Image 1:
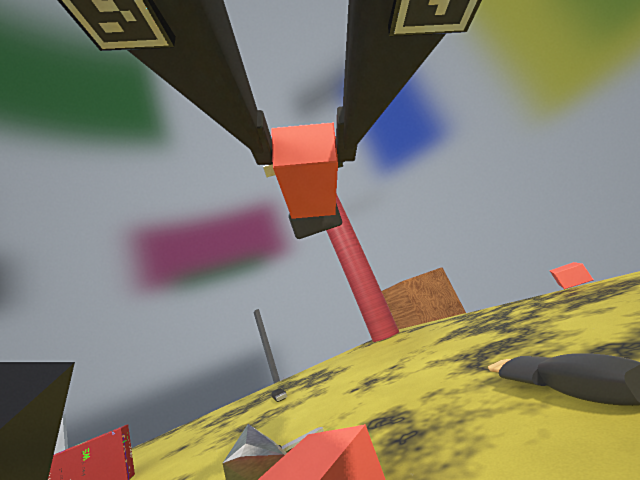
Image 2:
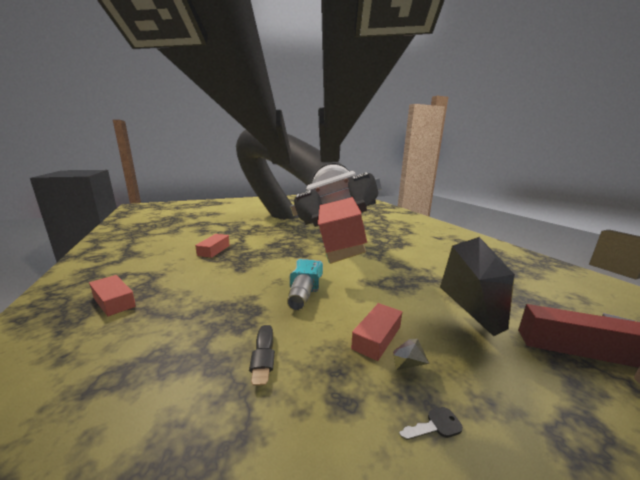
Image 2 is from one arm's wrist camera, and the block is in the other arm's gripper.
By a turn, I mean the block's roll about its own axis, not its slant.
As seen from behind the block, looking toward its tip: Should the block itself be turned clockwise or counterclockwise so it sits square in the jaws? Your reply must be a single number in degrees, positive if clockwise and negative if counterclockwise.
+3.1
